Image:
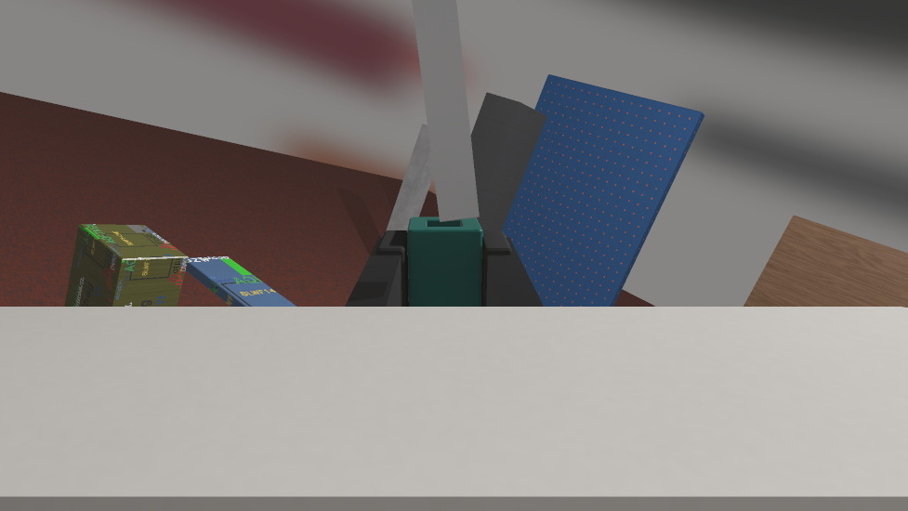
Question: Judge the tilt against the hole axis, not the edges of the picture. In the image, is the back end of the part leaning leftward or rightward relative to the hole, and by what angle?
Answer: Leftward, 6.9°

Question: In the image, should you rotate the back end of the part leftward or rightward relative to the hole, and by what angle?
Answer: Rightward, 6.9°

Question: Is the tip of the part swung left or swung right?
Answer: It's swung right.

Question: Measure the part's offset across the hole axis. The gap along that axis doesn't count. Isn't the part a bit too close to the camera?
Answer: Yes

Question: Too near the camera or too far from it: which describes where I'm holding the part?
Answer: Too near the camera.

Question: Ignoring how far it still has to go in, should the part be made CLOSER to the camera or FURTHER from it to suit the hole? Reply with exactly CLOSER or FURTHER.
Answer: FURTHER

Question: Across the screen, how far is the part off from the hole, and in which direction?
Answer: 3.1 mm to the right

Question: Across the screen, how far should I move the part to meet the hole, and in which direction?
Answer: 3.1 mm to the left
